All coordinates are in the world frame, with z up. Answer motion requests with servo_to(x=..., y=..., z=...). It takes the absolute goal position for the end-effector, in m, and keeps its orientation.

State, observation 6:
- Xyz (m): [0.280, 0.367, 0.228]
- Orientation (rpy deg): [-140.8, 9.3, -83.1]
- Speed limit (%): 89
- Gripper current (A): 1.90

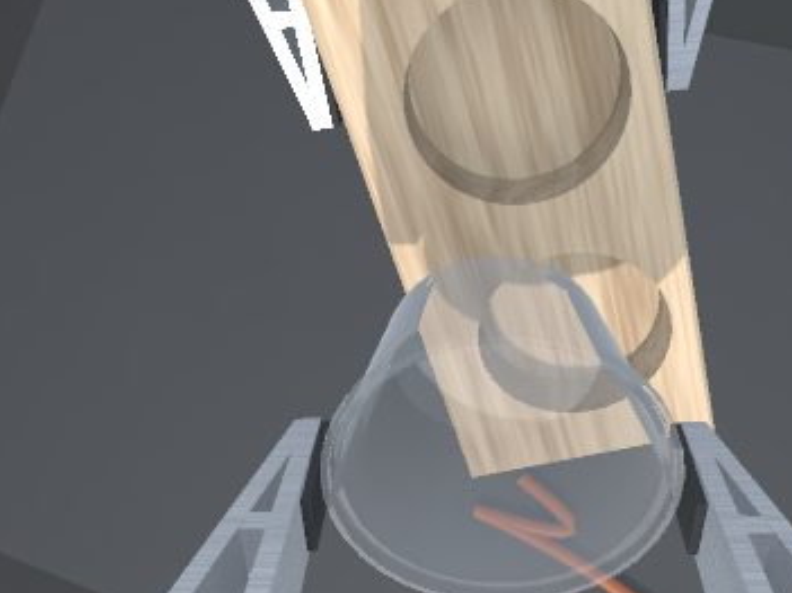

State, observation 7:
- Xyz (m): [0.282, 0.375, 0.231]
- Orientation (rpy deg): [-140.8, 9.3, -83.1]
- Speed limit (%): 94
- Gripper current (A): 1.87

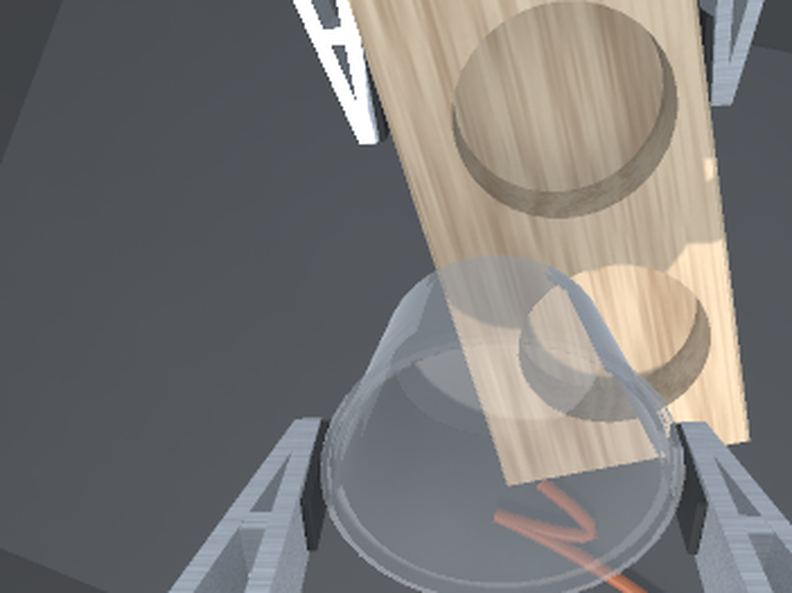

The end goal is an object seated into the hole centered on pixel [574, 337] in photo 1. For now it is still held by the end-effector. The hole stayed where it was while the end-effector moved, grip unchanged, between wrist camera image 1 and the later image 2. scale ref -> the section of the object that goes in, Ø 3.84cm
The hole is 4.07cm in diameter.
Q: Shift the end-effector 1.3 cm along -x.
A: servo_to(x=0.269, y=0.375, z=0.231)
